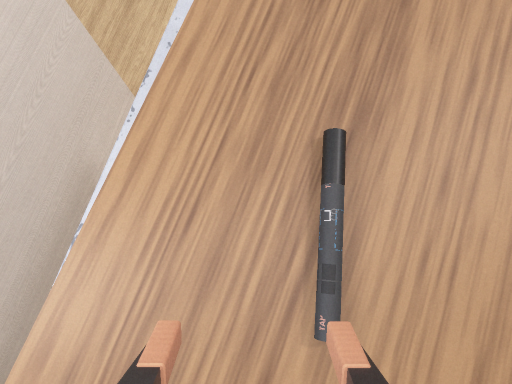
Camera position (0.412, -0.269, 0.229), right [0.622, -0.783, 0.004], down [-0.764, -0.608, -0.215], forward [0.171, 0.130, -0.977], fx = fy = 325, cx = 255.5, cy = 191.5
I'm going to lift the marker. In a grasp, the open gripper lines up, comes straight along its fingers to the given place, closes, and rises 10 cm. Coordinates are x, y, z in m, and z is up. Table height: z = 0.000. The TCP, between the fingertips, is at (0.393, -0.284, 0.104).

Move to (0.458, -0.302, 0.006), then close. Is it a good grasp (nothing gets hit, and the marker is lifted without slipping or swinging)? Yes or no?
Yes

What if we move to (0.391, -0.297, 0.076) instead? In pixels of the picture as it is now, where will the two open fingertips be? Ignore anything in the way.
(215, 342) and (335, 343)

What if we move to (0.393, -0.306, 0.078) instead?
(233, 353) and (354, 353)

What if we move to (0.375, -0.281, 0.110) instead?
(134, 374) and (290, 375)
